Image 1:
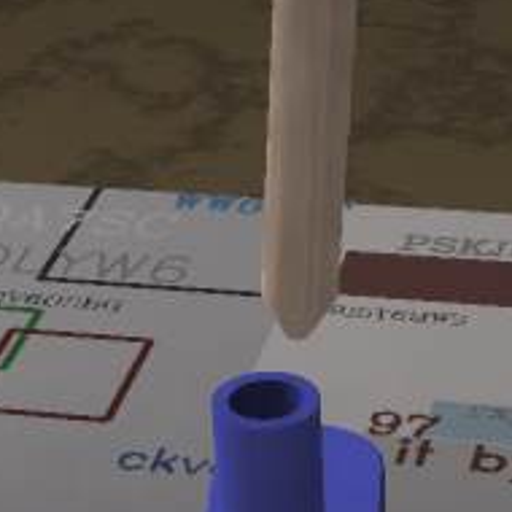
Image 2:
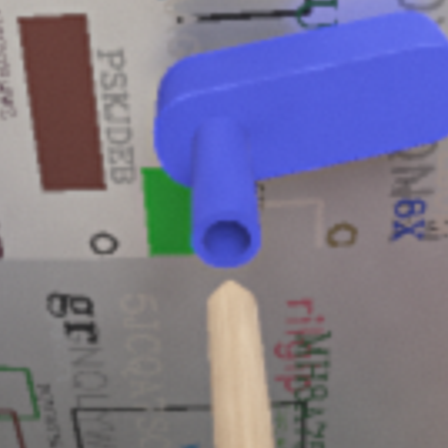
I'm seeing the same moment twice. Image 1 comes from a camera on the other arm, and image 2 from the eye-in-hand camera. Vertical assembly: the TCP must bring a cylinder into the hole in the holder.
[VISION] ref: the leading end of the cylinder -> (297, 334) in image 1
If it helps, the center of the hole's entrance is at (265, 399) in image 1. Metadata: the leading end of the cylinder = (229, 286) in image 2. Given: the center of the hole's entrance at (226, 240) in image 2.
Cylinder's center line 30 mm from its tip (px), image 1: (310, 93)
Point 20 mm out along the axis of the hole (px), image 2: (230, 303)
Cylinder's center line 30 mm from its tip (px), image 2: (241, 409)
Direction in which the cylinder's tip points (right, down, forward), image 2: [0.00, -0.43, 0.90]
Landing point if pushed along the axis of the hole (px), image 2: (228, 258)
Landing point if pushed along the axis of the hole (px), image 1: (300, 402)
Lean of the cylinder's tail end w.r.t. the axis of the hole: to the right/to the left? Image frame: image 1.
Right
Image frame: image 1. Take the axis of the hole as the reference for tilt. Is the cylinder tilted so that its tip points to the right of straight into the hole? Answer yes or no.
no
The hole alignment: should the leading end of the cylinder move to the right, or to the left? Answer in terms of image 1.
Left
